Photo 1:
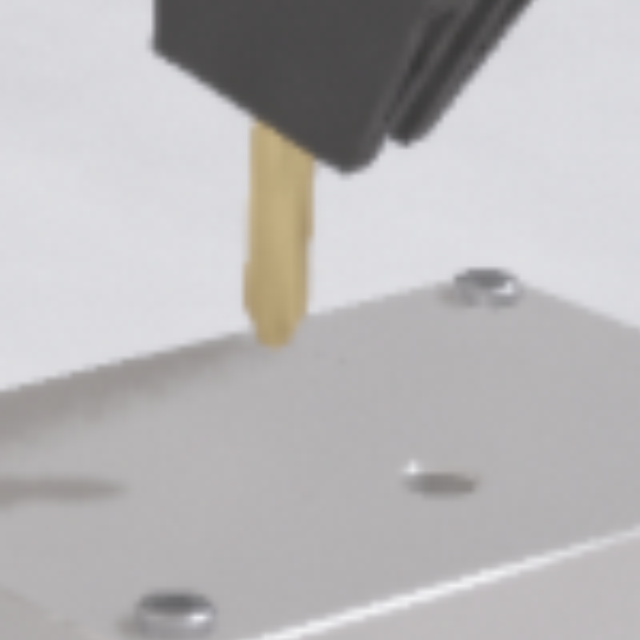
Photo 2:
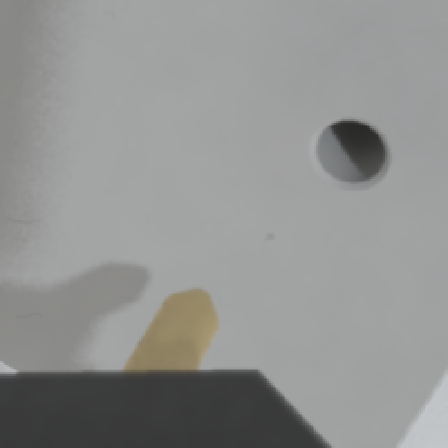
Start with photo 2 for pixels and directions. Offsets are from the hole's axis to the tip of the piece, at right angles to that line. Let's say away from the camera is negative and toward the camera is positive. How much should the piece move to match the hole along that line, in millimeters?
+12.0 mm

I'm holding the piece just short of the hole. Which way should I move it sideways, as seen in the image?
Right.

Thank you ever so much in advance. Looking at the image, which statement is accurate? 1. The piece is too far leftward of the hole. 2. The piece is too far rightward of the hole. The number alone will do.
1

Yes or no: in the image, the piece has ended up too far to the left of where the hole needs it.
Yes
